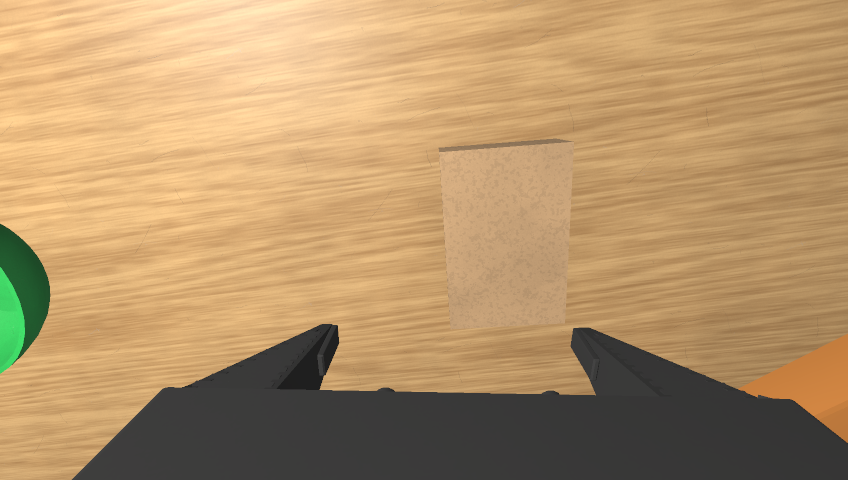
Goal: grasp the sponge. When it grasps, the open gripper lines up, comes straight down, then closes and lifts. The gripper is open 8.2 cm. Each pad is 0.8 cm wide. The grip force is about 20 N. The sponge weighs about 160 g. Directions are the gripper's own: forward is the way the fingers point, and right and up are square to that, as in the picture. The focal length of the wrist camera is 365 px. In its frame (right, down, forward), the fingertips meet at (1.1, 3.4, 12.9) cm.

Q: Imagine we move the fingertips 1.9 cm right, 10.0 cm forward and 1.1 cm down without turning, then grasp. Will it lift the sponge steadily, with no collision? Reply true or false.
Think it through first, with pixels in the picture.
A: Open fingertips: (409, 259) and (542, 260)
Their height above the table: 0.8 cm
Way in: a finger hits the sponge at (552, 280).
Answer: false

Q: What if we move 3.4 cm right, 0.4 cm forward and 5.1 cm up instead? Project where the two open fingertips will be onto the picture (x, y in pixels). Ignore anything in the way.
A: (434, 188) and (696, 189)

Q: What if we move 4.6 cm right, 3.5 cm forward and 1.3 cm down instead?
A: (460, 316) and (644, 318)
